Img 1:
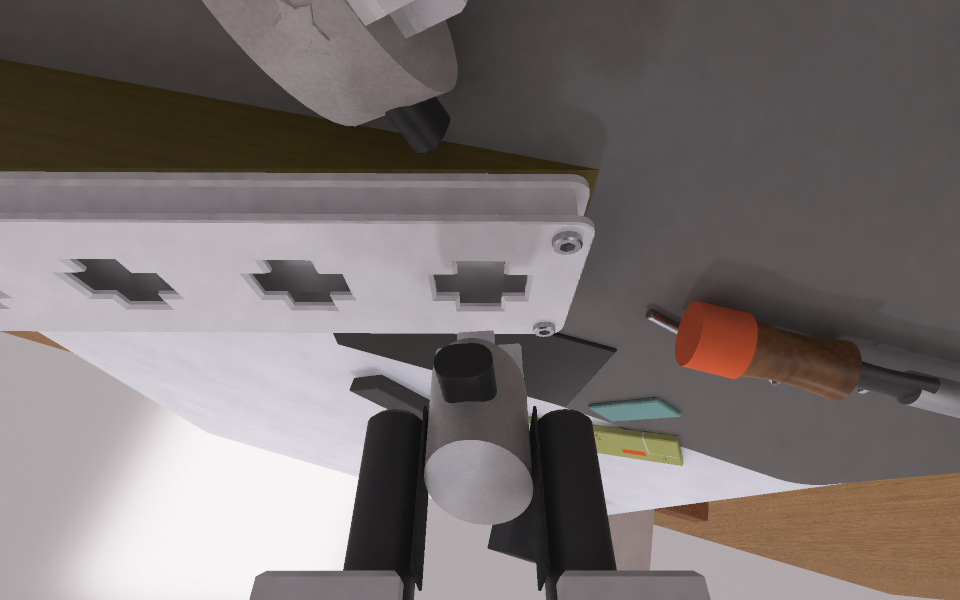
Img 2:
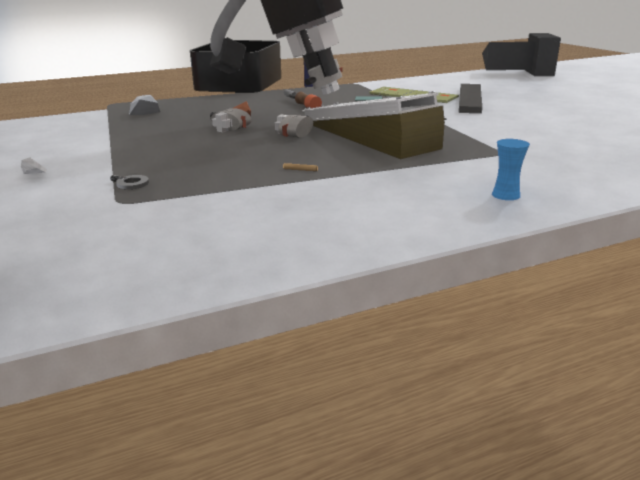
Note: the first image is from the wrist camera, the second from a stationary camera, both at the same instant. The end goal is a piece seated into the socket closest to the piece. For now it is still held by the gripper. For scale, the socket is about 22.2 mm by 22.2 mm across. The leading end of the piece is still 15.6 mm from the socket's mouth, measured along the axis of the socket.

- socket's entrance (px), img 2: [330, 105]
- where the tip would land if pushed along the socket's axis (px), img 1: [480, 297]

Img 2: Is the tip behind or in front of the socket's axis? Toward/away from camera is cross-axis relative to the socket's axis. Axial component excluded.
behind

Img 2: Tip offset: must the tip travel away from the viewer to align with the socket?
no
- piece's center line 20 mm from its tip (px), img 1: [480, 434]

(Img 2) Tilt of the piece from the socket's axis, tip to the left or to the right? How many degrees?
11° right

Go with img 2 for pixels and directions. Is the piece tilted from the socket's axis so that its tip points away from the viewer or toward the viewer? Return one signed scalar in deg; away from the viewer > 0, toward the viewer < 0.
7

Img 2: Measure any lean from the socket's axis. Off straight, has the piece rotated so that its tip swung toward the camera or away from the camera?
Away from the camera
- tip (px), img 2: [331, 91]

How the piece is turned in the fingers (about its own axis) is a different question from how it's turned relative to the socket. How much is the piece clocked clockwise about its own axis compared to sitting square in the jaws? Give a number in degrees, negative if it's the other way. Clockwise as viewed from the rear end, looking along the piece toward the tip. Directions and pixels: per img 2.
-6
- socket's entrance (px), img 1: [480, 288]
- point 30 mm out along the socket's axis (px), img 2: [326, 79]

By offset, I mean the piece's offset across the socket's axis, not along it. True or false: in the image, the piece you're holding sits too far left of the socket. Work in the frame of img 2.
False

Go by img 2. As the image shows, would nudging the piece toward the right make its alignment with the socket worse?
Yes
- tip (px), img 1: [480, 355]

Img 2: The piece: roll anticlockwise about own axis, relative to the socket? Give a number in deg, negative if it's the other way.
6
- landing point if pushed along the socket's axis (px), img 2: [333, 105]
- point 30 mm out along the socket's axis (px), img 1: [479, 410]
